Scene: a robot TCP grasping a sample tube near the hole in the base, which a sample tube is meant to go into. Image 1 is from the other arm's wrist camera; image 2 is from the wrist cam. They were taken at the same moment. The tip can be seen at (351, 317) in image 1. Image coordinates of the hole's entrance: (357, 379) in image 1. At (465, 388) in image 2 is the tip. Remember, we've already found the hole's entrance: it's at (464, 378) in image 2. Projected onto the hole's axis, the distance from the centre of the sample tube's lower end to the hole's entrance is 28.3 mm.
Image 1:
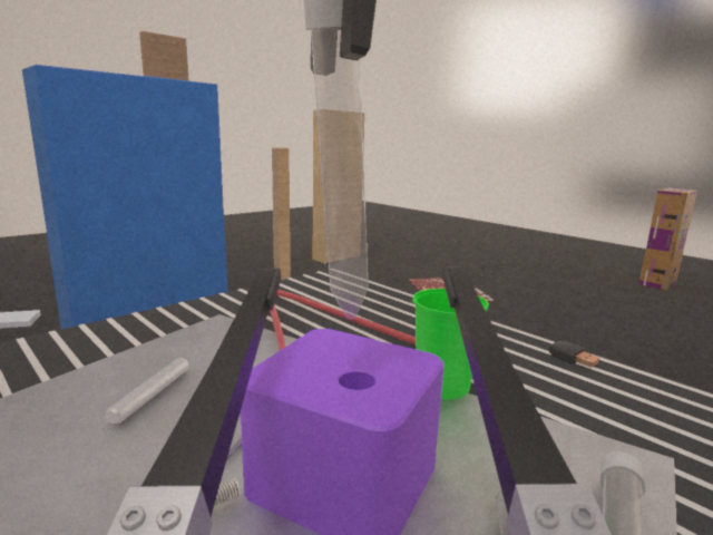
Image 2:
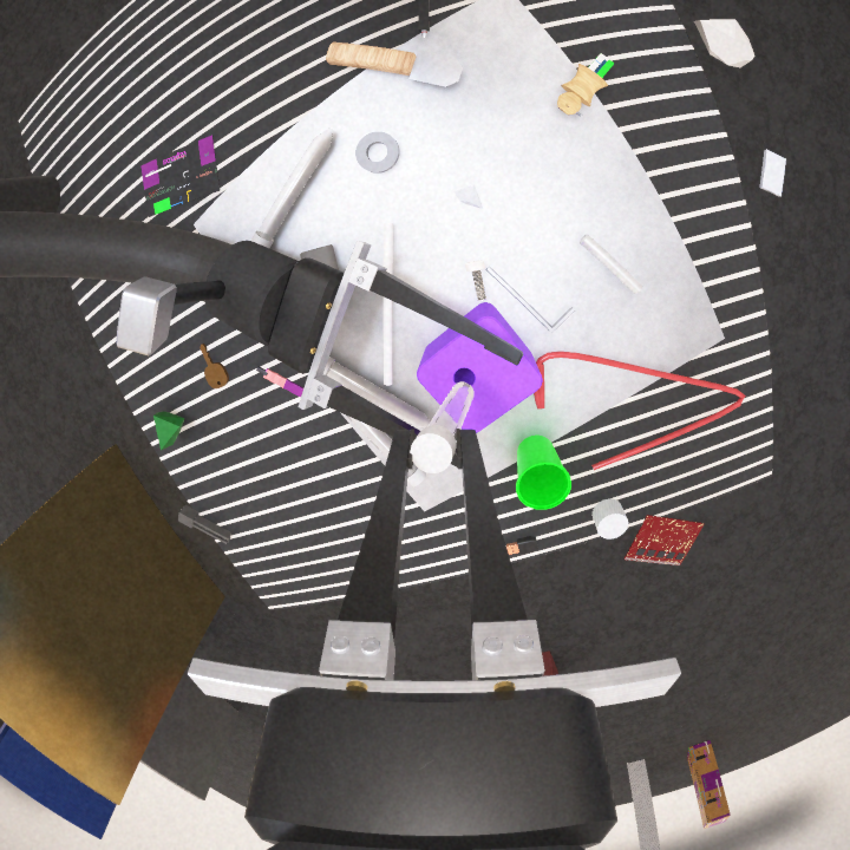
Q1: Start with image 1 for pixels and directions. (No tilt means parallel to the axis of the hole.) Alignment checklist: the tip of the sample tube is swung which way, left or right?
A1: right

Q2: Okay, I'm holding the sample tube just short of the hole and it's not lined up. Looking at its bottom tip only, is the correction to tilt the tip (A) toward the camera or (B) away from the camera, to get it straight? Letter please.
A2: A

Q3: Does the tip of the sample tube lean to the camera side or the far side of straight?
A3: It leans to the far side, by 9°.
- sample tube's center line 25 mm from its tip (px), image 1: (347, 260)
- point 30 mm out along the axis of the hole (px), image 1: (359, 313)
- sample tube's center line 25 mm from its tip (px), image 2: (460, 398)
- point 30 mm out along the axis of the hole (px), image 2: (463, 393)
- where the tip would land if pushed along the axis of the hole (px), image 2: (465, 374)
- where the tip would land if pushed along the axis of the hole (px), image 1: (349, 379)
